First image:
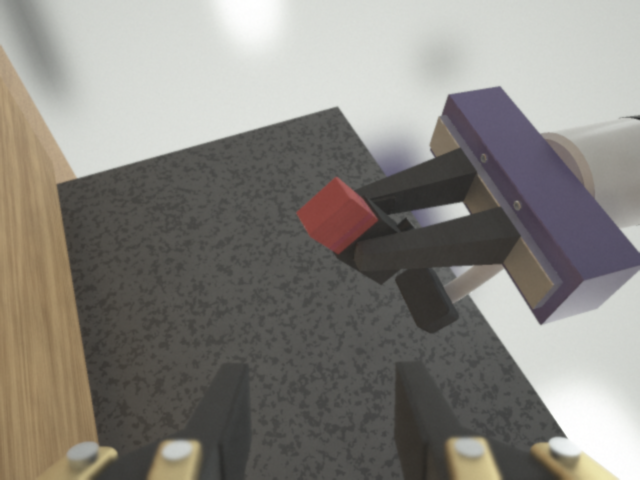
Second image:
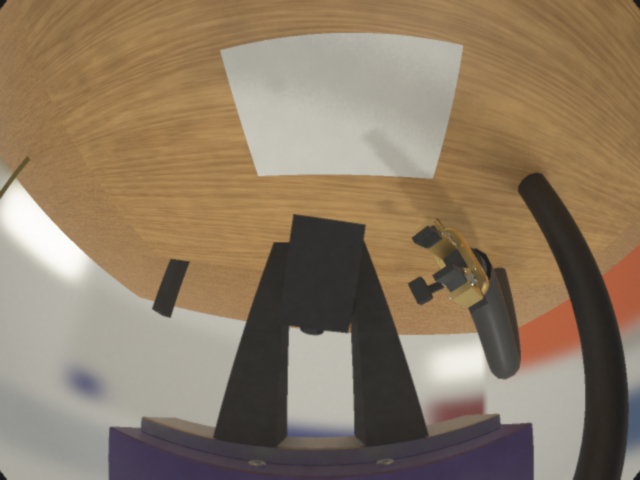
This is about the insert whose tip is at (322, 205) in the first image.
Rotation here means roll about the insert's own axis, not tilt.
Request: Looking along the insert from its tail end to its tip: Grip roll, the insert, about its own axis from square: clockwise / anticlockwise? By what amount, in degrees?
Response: 8.7 deg clockwise
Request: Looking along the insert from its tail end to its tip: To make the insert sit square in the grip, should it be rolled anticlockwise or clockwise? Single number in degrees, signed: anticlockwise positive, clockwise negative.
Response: +8.7
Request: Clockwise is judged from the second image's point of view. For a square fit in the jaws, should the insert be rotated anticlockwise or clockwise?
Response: anticlockwise
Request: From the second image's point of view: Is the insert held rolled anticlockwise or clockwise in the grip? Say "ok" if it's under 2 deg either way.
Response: clockwise
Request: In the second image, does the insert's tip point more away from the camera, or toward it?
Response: away
